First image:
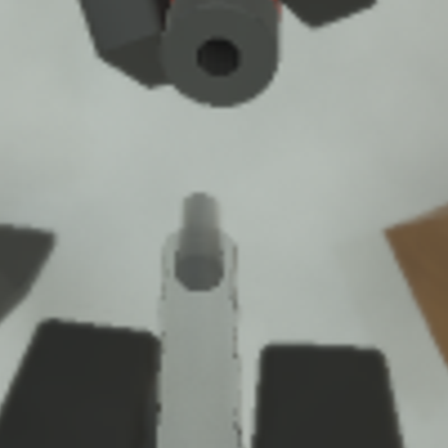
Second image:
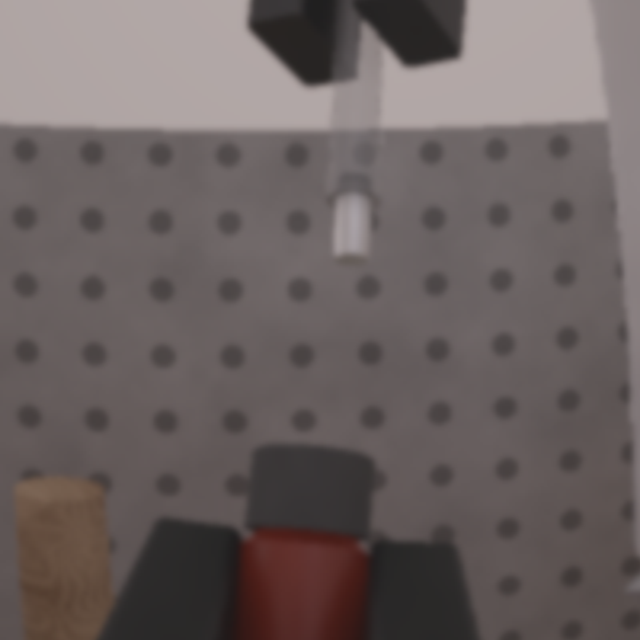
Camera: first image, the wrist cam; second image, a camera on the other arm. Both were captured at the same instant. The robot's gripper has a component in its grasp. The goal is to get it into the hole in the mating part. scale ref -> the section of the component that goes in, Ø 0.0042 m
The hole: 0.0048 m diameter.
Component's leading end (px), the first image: (200, 209)
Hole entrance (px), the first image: (218, 57)
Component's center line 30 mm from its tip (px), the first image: (197, 407)
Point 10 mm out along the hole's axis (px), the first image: (212, 97)
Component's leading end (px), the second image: (351, 259)
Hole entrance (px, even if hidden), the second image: (313, 454)
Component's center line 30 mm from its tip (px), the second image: (358, 55)
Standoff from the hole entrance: 24.9 mm
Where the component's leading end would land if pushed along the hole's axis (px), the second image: (334, 463)
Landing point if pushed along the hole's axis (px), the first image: (217, 97)

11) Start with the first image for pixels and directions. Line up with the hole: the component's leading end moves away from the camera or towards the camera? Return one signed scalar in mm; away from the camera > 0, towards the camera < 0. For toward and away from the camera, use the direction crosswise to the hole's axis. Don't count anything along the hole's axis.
-4.9

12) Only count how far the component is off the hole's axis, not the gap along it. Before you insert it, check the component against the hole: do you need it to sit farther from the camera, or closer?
Closer

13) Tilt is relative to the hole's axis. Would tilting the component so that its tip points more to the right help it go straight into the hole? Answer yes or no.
yes

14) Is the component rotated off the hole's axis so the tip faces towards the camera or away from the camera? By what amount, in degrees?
Towards, 1 deg

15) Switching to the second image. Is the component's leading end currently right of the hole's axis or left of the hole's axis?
Right

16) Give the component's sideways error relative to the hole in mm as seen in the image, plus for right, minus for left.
+2.3 mm
